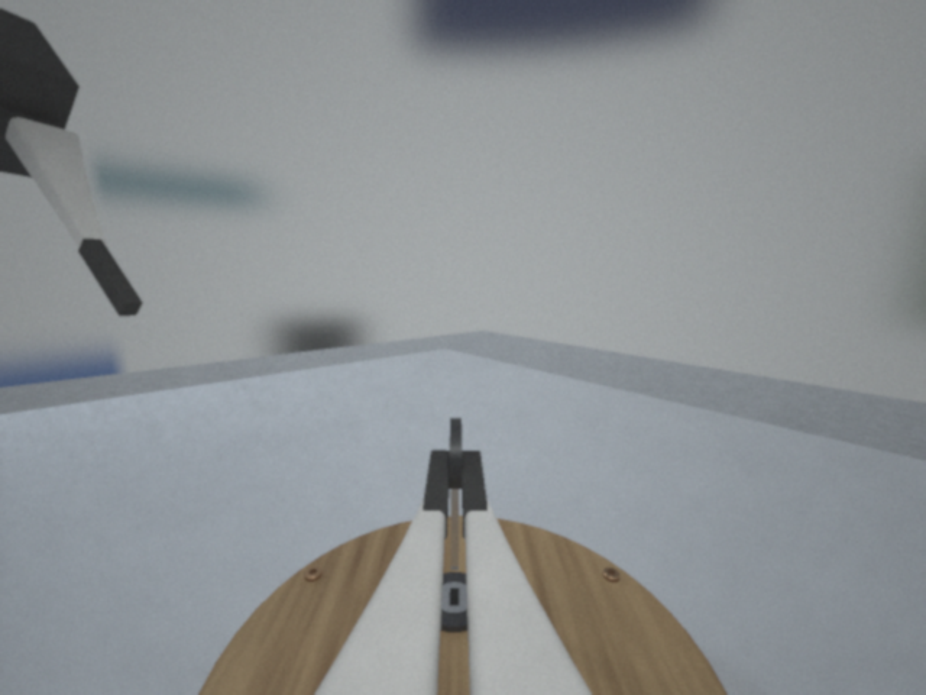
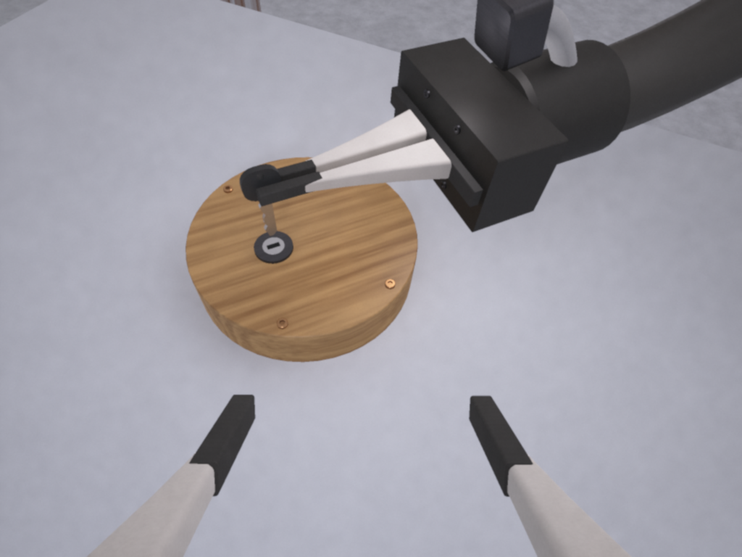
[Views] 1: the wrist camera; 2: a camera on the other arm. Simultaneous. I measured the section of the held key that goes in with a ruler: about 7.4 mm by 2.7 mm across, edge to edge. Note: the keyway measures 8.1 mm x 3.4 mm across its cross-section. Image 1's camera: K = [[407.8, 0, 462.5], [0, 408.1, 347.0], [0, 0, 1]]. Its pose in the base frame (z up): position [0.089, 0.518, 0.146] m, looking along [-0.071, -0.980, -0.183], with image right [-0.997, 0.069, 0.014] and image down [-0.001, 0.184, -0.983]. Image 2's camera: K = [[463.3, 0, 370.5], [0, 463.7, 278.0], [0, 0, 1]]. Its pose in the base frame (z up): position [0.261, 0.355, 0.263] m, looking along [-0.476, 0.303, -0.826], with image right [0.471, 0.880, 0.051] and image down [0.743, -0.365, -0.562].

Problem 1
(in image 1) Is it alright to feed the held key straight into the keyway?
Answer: Yes. It's lined up and straight, so slide it straight in.
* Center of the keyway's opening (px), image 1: [454, 596]
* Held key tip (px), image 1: [454, 567]
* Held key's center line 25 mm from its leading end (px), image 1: [455, 499]
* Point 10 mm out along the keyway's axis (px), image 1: [454, 571]
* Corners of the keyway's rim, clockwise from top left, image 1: [449, 587], [459, 587], [459, 606], [449, 606]
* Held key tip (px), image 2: [271, 233]
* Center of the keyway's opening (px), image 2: [273, 245]
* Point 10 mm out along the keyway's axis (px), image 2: [271, 235]
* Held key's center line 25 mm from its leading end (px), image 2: [265, 204]
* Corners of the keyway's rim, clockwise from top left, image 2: [266, 245], [278, 241], [280, 245], [268, 249]
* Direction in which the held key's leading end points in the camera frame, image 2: [-0.05, 0.56, 0.83]
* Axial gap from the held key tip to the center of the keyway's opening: 11.5 mm
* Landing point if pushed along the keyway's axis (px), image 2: [273, 245]
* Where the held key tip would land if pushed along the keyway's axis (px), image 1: [454, 596]
